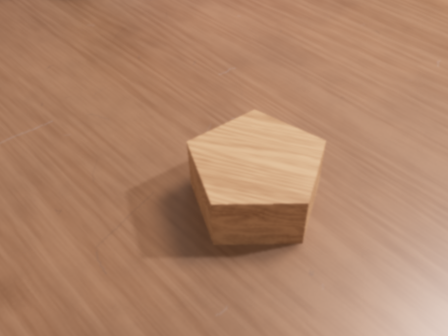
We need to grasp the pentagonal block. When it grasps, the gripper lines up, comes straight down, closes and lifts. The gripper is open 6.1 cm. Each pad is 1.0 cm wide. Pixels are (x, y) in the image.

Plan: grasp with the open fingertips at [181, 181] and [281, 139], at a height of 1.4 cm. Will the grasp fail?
No
